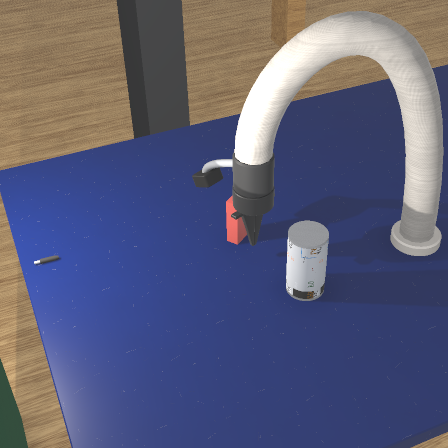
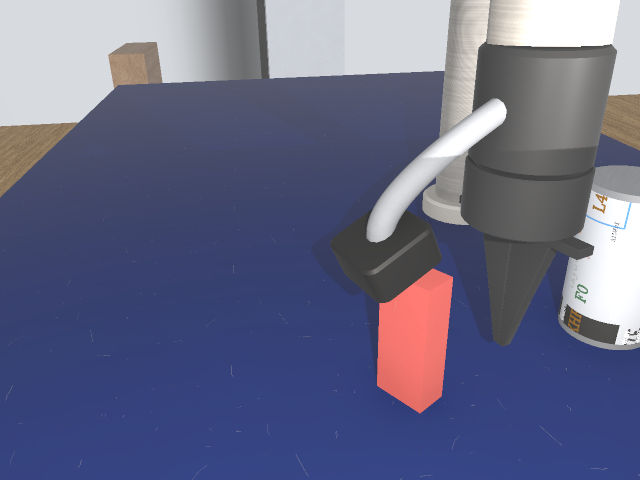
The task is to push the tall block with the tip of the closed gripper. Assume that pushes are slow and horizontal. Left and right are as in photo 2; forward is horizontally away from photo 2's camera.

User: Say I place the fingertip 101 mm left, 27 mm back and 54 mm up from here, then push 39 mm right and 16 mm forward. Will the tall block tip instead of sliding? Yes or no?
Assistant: Yes

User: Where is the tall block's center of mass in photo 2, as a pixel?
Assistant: (412, 335)
